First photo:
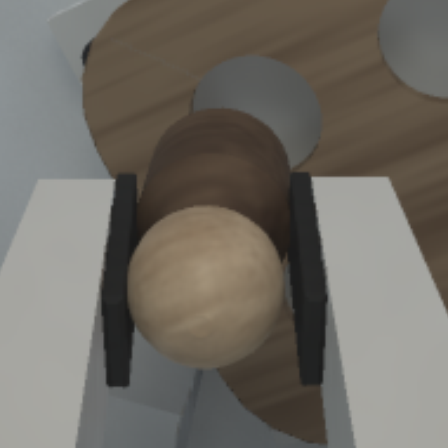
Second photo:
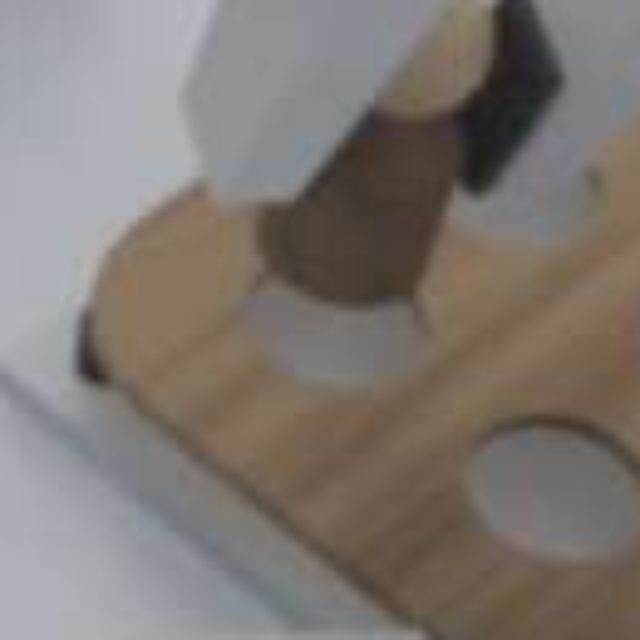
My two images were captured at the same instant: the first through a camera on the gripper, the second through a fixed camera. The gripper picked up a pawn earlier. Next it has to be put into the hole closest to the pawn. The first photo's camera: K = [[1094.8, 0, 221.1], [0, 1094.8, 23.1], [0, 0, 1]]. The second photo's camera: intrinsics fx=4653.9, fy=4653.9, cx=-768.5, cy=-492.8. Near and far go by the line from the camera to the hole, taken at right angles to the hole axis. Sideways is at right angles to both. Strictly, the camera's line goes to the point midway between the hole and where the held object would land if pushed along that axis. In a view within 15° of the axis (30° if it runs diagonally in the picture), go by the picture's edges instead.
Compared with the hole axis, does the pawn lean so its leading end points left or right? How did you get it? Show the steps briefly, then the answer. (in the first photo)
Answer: Leading end at (220, 172)
30 mm back along its center line: (201, 315)
If it were straight, that would be at (150, 319)
The difference has a component of 44.4 px right
At about 12.54 px/mm, that's 44.4 / 12.54 = 3.5 mm
Its rear end leans asin(3.5 / 30) = 7° that way, so its leading end points left
=> left
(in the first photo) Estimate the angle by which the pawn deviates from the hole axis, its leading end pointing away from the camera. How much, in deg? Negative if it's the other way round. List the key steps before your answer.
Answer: If it were straight, the pawn would be seen about 26° from end-on
It's seen about 22° from end-on
Its rear end leans 26 - 22 = 4° closer to the camera, so its leading end points farther from the camera
=> 4
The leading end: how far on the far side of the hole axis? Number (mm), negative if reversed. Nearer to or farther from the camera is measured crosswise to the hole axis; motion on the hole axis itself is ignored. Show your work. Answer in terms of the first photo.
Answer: The first photo: leading end at (220, 172), hole at (254, 119)
The second photo: leading end at (337, 249), hole at (335, 318)
Let g be the gap along the axis, d the offset away from the first photo's camera, and s the offset to the right in the first photo
s ≈ -1.1 mm
In the first photo it looks 6.6 mm out along the axis: 0.38 g + 0.92 d + 0.01 s = 6.6
In the second photo it looks 5.7 mm out along the axis: 0.67 g - 0.74 d + 0.08 s = 5.7
Solving: g = 11.4 mm, d = 2.5 mm
=> 2.5
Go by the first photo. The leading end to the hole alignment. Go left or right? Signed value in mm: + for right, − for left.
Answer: 1.1
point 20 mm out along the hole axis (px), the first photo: (223, 191)
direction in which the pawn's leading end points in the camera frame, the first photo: [0.05, -0.25, 0.97]
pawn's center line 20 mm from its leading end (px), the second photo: (394, 79)
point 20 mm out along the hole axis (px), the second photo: (362, 161)
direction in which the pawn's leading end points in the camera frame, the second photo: [-0.09, 0.80, 0.59]
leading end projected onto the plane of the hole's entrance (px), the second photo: (322, 337)
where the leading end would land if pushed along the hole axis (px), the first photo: (238, 133)
